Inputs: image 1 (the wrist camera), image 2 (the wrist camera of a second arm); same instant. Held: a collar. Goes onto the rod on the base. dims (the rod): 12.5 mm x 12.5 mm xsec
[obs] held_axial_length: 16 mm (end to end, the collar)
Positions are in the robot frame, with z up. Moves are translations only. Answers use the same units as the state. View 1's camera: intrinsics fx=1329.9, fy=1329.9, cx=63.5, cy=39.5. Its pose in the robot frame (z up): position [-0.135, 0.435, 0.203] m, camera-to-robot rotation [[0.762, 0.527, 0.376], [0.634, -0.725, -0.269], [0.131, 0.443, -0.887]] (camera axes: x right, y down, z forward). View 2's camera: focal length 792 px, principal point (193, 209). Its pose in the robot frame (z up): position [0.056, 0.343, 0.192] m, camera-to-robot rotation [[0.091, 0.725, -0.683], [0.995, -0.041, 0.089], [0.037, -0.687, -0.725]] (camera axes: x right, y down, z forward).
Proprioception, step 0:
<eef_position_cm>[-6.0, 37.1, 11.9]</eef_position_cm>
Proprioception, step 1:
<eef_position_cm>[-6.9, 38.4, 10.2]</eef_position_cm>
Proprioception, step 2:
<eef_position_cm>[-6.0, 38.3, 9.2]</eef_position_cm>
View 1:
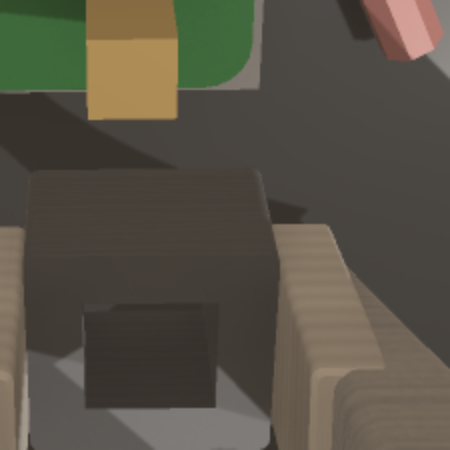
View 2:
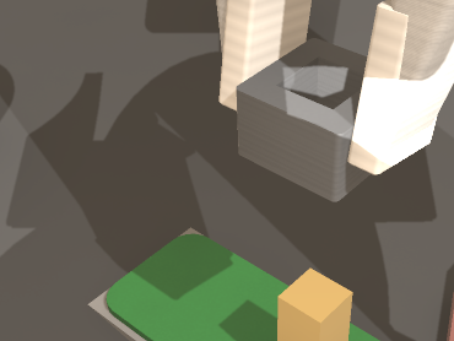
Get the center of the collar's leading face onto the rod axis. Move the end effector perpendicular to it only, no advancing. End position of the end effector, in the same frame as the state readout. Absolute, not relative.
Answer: [-6.0, 38.3, 9.2]
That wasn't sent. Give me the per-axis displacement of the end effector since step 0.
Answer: [0.0, 1.2, -2.7]
